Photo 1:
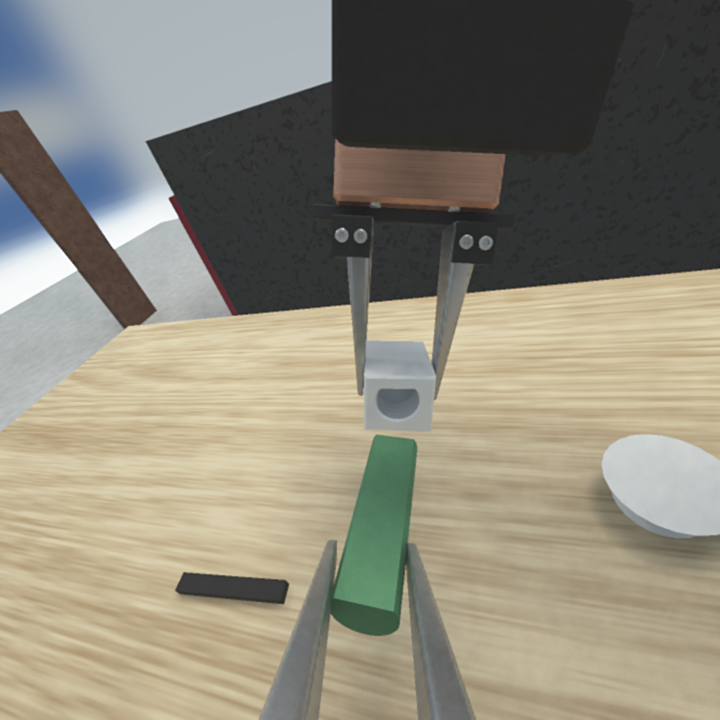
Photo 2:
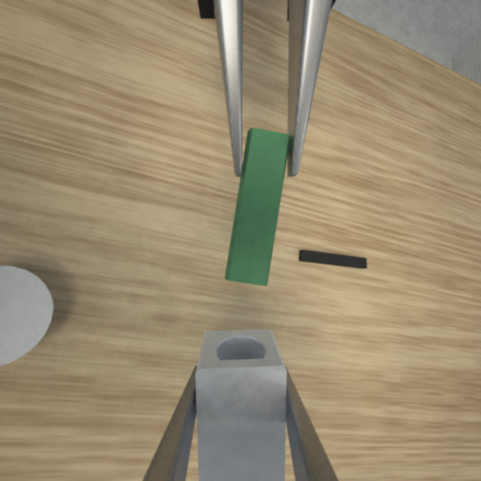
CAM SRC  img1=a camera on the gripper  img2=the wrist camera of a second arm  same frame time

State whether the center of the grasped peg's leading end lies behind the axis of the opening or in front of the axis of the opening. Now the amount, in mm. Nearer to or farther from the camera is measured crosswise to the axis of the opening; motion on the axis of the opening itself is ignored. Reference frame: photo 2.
6.1 mm behind
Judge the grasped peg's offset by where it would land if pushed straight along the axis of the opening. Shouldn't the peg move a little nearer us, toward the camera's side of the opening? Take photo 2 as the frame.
Yes
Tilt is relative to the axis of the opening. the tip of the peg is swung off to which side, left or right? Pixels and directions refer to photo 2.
left
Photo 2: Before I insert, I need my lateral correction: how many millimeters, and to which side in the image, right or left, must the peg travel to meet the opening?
2.4 mm, left
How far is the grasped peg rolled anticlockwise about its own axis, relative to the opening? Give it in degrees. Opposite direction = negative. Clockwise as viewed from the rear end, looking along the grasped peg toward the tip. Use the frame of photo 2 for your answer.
0
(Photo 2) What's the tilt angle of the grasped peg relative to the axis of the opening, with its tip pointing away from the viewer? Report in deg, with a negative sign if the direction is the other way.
-7
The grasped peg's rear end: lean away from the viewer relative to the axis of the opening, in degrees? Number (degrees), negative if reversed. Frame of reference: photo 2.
7
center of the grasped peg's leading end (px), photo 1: (394, 446)
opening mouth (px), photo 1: (397, 401)
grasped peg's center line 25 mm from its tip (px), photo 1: (385, 494)
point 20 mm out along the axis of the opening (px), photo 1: (400, 424)
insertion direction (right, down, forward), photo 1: [0.04, -0.38, 0.92]
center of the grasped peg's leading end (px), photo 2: (245, 281)
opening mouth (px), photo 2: (240, 348)
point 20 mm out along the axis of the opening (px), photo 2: (240, 304)
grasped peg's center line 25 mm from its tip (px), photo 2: (254, 225)
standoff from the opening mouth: 28.2 mm
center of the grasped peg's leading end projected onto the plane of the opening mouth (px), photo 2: (246, 341)
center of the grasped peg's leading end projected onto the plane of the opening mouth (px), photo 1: (391, 412)
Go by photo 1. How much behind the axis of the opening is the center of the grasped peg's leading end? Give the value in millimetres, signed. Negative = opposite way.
5.6
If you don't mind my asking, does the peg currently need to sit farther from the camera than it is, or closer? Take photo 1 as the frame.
closer
